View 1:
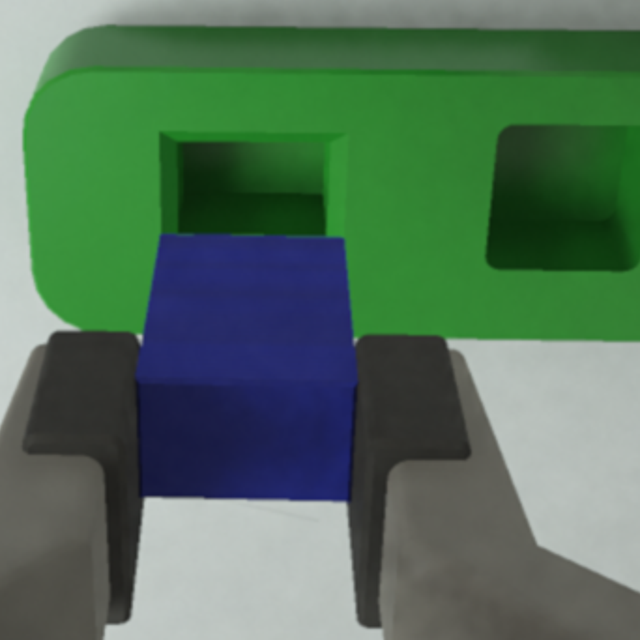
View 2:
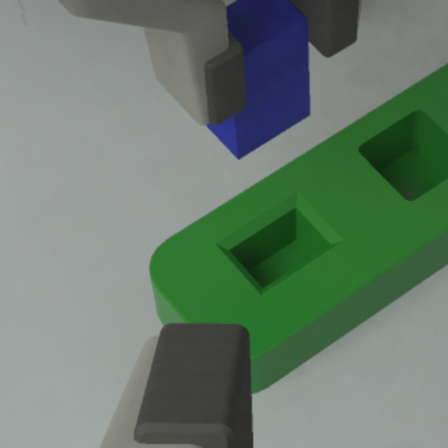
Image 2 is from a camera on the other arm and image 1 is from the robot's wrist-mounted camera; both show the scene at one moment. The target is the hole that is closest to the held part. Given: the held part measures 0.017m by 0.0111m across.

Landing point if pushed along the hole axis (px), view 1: [253, 148]

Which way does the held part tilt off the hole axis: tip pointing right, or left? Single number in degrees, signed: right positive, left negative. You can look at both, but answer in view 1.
0
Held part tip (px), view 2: [257, 120]
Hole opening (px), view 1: [252, 195]

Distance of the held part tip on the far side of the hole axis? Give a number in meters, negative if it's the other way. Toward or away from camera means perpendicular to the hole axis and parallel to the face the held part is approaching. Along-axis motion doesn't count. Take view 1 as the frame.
-0.0059

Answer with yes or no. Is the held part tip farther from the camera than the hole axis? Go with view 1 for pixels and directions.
No
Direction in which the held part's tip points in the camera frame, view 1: [0.03, -0.48, 0.88]
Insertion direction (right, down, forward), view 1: [0.03, -0.50, 0.87]
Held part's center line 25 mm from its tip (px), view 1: [246, 429]
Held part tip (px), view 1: [251, 288]
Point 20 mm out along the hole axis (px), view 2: [277, 186]
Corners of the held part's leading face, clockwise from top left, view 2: [203, 124], [275, 80], [310, 116], [238, 161]
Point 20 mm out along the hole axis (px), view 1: [251, 273]
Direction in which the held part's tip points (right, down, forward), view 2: [0.00, 0.50, 0.87]
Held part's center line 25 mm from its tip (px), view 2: [250, 29]
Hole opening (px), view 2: [279, 242]
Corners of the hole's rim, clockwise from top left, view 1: [176, 147], [331, 149], [327, 243], [177, 241]
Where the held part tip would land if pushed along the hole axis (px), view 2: [262, 223]
